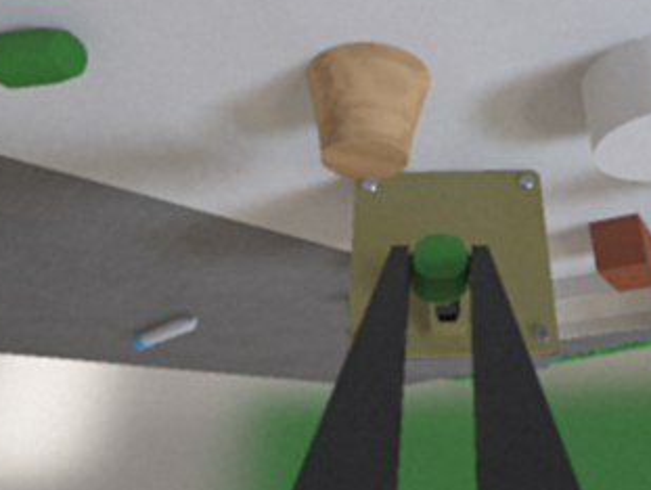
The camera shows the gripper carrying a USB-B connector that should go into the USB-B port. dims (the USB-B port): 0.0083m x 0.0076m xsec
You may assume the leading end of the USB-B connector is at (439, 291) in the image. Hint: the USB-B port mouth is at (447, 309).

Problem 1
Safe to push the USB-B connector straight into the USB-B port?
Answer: No. Shift the USB-B connector 2.6 mm right and 1.6 mm up in the image. Then push it straight in.
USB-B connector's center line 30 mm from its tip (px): (440, 256)
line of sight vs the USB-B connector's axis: 15 deg
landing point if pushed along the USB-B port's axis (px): (439, 314)
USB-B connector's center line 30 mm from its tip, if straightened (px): (439, 256)
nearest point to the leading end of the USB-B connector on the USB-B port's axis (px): (449, 285)
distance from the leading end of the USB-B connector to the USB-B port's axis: 3.0 mm
